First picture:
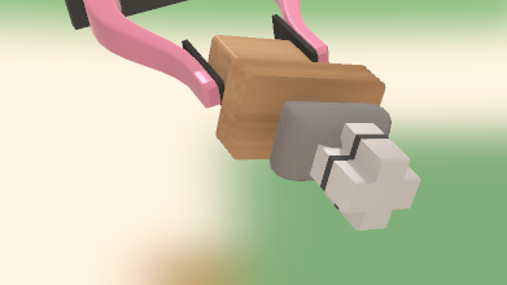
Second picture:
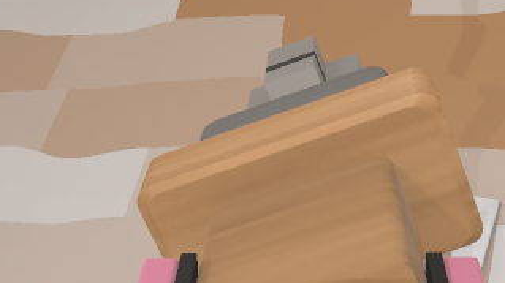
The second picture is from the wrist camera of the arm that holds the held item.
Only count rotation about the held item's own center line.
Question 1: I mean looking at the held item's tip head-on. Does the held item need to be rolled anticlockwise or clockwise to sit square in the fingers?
anticlockwise
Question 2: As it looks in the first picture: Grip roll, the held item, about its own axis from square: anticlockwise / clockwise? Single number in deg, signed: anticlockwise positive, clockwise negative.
-21
